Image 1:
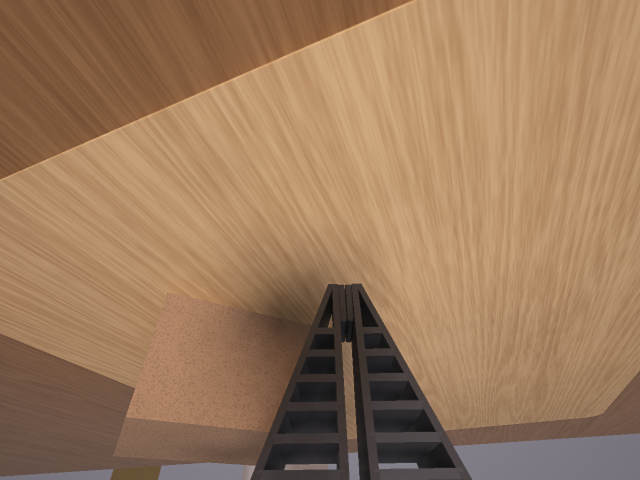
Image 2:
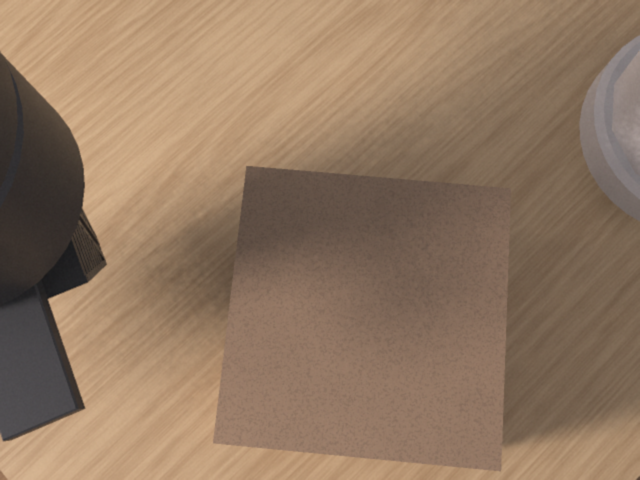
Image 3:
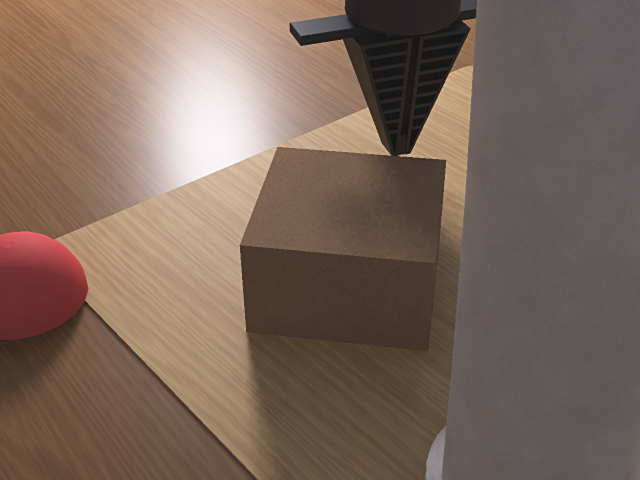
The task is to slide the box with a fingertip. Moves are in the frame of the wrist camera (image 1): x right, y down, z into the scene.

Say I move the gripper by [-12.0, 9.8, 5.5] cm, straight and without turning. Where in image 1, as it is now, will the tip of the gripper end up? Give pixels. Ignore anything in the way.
[118, 458]

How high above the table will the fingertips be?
5.9 cm

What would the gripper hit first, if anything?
The box
